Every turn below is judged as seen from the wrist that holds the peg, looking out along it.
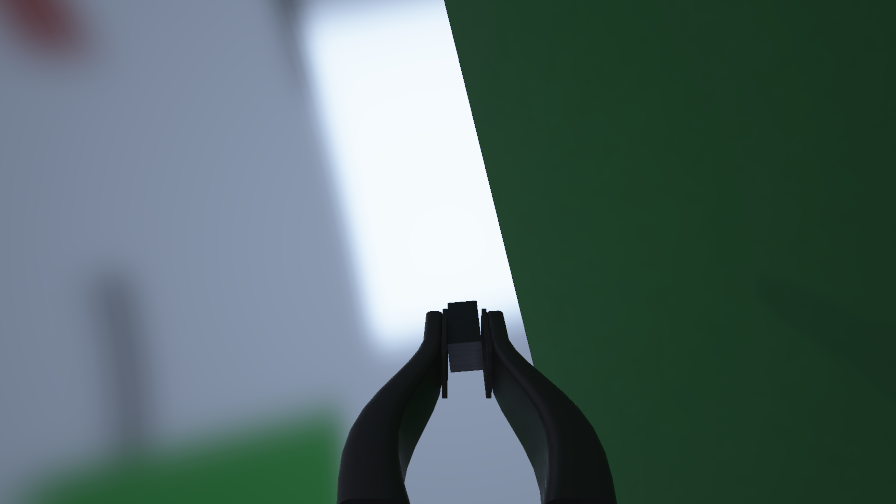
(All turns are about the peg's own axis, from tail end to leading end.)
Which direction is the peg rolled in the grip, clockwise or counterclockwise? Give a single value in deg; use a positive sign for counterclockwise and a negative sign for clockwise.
5.3
